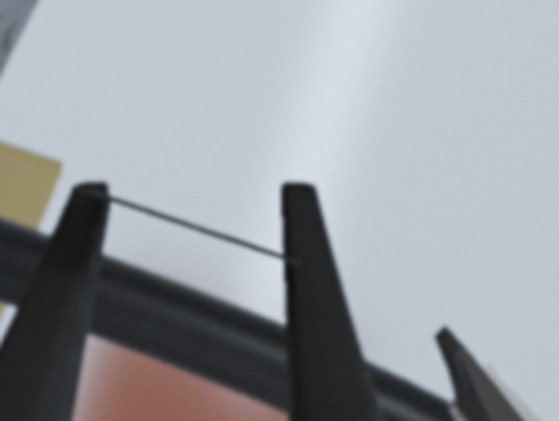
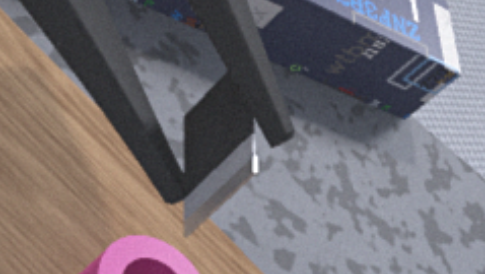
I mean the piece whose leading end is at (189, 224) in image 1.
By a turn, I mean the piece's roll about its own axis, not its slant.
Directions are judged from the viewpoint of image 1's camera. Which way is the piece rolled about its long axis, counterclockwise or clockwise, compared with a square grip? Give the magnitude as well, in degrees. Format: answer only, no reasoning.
clockwise, 17.5 degrees

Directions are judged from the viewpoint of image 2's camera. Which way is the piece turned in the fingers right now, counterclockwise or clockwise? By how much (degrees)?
counterclockwise, 17.5 degrees

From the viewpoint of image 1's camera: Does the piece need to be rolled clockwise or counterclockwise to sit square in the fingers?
counterclockwise

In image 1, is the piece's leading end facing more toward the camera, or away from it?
away
